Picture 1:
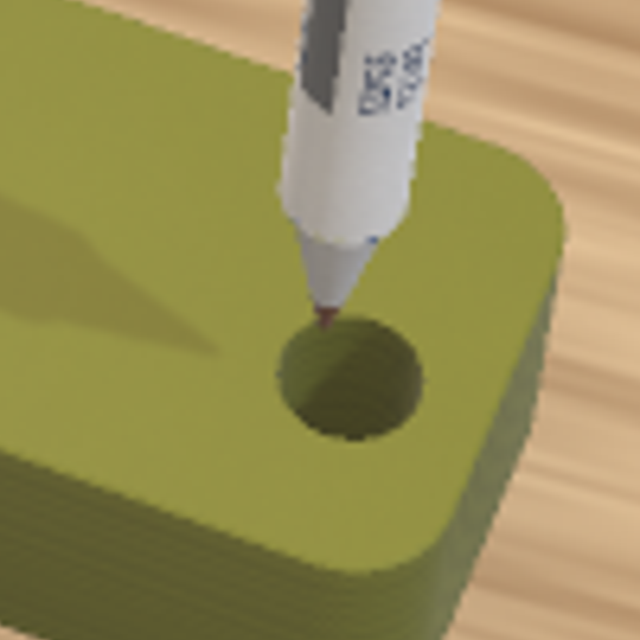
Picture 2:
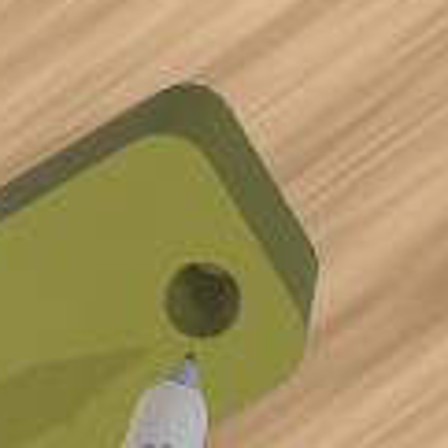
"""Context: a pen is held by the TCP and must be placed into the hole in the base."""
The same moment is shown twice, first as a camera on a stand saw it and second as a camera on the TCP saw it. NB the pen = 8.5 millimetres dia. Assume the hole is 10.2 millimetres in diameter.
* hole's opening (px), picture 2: [202, 300]
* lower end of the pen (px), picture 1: [324, 324]

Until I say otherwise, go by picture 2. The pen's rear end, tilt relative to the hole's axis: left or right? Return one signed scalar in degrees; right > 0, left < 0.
0
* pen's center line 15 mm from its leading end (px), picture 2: [173, 412]
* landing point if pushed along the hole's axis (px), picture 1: [314, 397]

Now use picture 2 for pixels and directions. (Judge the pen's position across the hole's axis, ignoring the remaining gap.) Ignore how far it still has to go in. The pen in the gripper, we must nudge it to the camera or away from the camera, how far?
To the camera, 2.9 mm.

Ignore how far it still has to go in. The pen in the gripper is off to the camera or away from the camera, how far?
Away from the camera, 2.9 mm.
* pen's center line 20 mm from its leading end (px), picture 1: [348, 158]
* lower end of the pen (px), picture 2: [190, 355]
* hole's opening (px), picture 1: [350, 377]
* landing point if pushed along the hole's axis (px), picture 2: [201, 323]
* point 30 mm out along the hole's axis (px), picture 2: [165, 411]
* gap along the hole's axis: 0.0091 m
